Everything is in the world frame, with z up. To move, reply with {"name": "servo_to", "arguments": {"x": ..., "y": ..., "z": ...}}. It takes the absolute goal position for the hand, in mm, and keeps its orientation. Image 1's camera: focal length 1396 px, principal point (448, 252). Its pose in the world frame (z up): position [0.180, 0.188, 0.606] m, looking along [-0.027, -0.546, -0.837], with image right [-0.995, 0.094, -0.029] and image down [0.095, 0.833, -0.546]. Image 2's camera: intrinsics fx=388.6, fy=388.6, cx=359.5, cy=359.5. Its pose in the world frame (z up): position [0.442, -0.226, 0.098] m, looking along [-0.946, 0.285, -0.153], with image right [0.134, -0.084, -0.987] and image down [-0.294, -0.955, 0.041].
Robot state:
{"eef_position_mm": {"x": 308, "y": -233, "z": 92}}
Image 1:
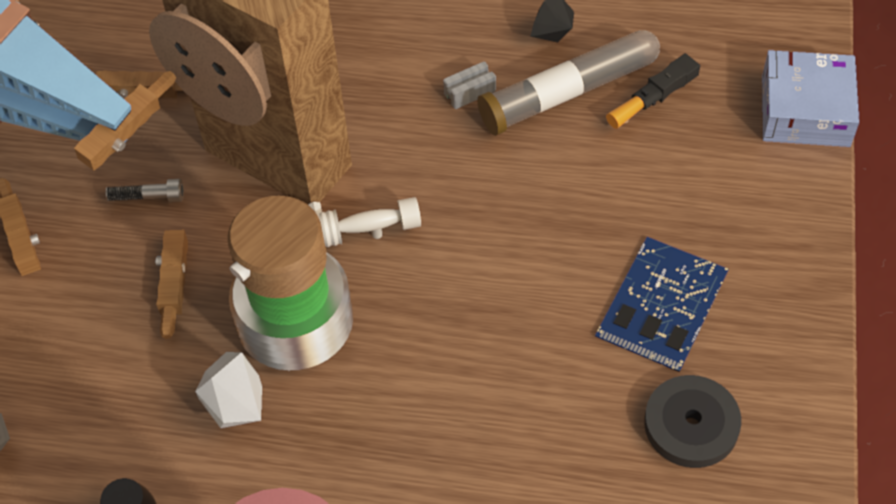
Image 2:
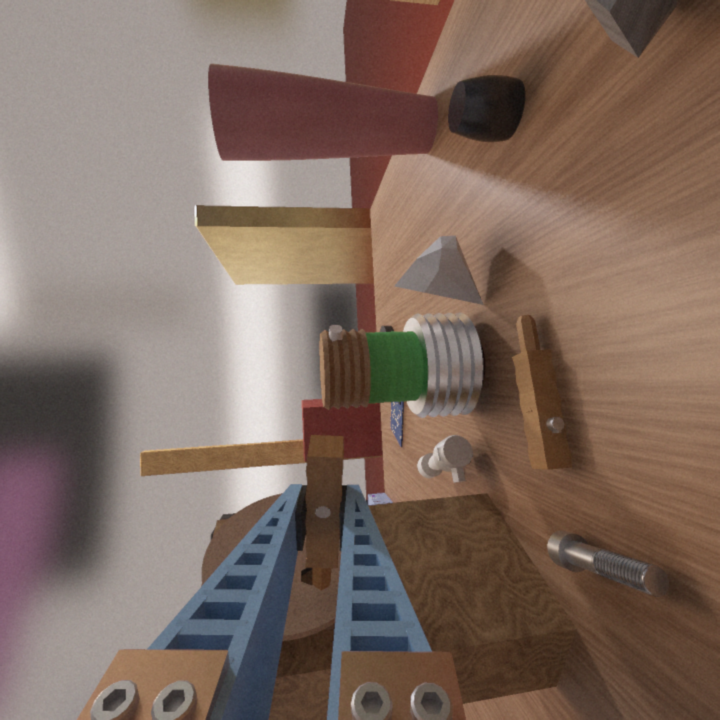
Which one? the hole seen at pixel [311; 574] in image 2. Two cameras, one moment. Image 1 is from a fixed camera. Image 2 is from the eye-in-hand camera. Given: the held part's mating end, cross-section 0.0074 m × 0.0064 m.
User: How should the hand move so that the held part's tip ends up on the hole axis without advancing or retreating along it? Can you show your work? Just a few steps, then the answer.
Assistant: Now at {"x": 308, "y": -233, "z": 92}
Move by {"x": -6, "y": 5, "z": 3}
x: 308 - 6 = 302
y: -233 + 5 = -228
z: 92 + 3 = 95
=> {"name": "servo_to", "arguments": {"x": 302, "y": -228, "z": 95}}
